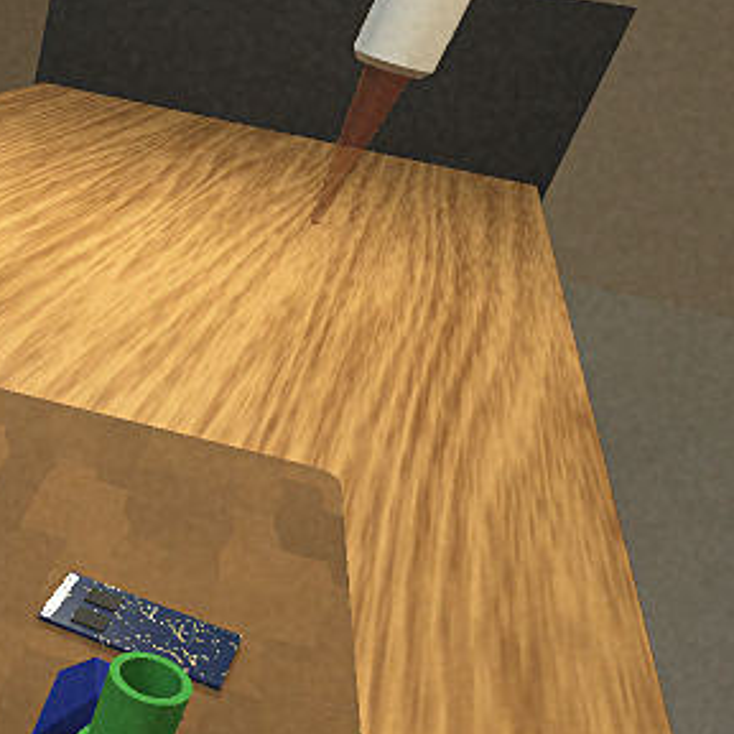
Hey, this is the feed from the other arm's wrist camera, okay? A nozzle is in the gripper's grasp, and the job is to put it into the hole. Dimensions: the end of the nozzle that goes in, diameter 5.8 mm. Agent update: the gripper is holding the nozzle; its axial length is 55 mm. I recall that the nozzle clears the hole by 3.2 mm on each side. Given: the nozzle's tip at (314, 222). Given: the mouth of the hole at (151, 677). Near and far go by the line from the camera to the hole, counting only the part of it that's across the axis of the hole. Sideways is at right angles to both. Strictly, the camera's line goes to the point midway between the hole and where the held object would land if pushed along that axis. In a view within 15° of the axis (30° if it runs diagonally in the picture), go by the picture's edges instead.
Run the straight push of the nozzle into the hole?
Not yet. Swing the nozzle's back end 6.1 degrees to the left, pivoting on its tip. Then push it straight in.
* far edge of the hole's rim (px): (157, 660)
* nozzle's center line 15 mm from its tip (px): (369, 107)
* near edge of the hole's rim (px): (144, 695)
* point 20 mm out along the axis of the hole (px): (182, 592)
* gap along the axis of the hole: 83.6 mm
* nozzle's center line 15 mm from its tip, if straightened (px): (357, 104)
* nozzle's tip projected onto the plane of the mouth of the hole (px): (147, 676)
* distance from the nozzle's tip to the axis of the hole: 0.7 mm
